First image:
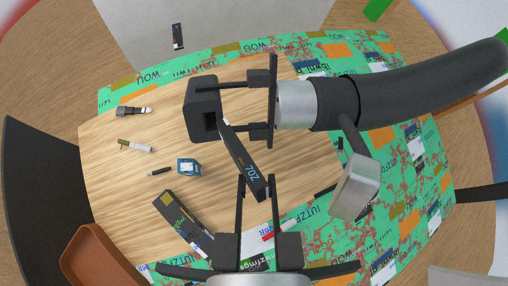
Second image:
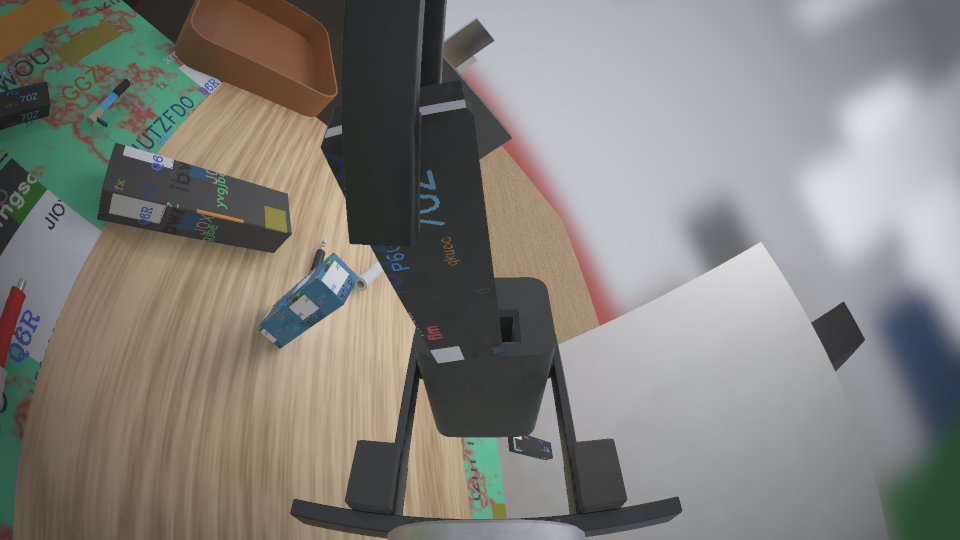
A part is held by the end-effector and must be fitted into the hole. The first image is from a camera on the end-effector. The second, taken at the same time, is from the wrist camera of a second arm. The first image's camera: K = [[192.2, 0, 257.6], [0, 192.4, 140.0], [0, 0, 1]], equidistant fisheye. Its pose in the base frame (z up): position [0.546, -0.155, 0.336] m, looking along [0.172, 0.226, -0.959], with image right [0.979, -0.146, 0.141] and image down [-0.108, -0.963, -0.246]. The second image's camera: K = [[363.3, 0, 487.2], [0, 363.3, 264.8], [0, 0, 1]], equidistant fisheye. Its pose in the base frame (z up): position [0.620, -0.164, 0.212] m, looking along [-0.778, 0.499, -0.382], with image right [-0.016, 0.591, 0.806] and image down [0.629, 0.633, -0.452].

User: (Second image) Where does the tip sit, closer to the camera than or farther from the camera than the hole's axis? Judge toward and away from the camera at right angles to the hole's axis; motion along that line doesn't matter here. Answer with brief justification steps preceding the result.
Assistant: The second image: tip at [468, 344], hole at [482, 325]
The first image: tip at [222, 126], hole at [211, 122]
Let g be the gap along the axis, d the offset away from the second image's camera, and s the offset to the right in the second image
s ≈ -4.9 mm
In the second image it looks -6.2 mm out along the axis: 0.64 g + 0.77 d + 0.02 s = -6.2
In the first image it looks 11.5 mm across the axis (right is positive): -0.99 d - 0.13 s = 11.5
Solving: g = 3.7 mm, d = -11.0 mm
Answer: closer
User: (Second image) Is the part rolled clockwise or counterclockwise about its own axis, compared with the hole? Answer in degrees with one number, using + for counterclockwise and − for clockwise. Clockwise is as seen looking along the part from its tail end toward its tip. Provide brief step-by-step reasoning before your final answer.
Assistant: Across its tip, its midline runs from [439, 349] to [498, 339]
Matched to the hole, that would run from [439, 345] to [499, 343]
So it's rolled about 7° counterclockwise
Answer: 7
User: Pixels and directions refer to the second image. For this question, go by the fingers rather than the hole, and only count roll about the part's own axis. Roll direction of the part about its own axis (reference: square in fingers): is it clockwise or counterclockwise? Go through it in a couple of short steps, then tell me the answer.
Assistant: Across its tip, its midline runs from [439, 349] to [498, 339]
Square in the fingers, that would run from [439, 346] to [499, 342]
So it's rolled about 5° counterclockwise
Answer: counterclockwise
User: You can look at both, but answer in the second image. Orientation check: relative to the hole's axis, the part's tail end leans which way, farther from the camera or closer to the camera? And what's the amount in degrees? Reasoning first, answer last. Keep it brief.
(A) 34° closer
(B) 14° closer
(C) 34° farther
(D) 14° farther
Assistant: If it were straight, the part would be seen about 37° from end-on
It's seen about 23° from end-on
Its tail end leans 37 - 23 = 14° closer to the camera, so its tip points farther from the camera
Answer: B
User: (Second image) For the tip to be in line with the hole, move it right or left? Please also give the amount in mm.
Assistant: right, 4.9 mm
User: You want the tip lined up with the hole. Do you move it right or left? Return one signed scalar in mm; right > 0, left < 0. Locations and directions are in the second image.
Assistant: 4.9
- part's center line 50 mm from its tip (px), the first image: [243, 161]
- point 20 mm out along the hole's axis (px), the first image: [211, 134]
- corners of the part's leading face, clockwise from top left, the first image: [216, 121], [224, 117], [228, 131], [220, 135]
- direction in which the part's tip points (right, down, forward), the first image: [-0.47, -0.63, 0.62]
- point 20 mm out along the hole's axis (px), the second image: [481, 285]
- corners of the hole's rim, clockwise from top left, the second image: [451, 313], [513, 313], [515, 338], [449, 338]
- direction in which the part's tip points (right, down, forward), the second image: [0.08, 0.57, 0.82]
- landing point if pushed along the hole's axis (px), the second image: [469, 351]
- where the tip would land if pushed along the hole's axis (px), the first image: [222, 124]
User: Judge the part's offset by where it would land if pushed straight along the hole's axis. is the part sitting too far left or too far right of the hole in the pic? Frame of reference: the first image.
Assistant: too far right
